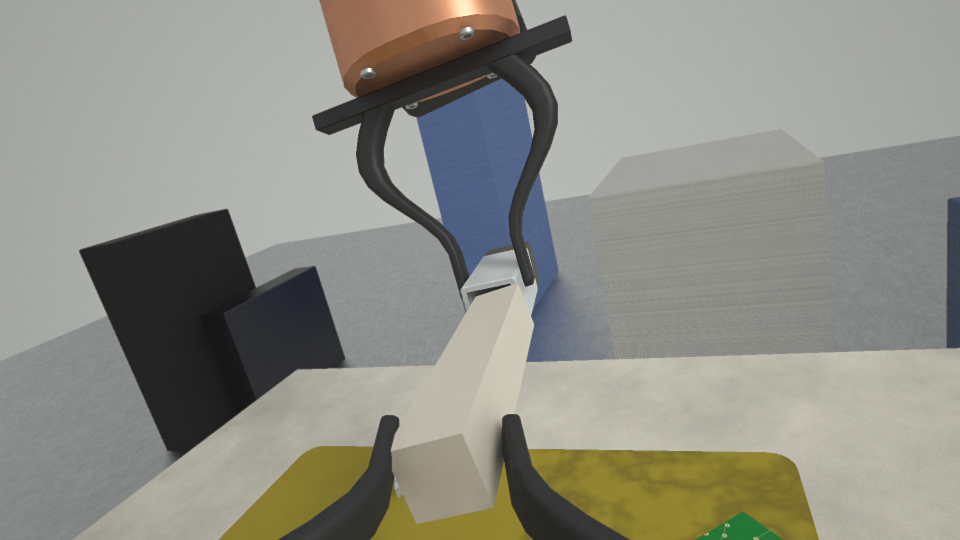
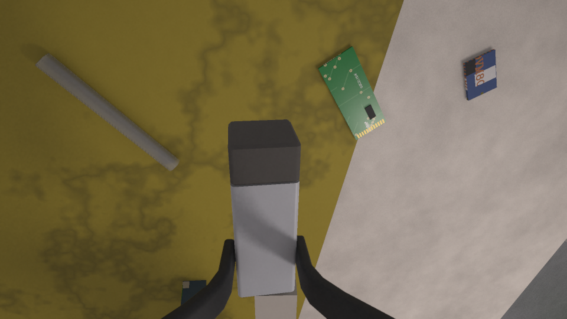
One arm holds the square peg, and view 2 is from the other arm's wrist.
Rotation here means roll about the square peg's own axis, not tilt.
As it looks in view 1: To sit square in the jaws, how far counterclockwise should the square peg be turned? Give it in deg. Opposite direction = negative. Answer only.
-22
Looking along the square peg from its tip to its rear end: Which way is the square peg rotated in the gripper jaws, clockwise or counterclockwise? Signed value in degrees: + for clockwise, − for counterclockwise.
22
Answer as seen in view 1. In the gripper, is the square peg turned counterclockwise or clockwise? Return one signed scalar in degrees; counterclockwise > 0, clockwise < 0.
22
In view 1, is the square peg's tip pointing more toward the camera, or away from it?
away
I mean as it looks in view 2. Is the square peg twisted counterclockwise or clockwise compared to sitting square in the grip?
clockwise
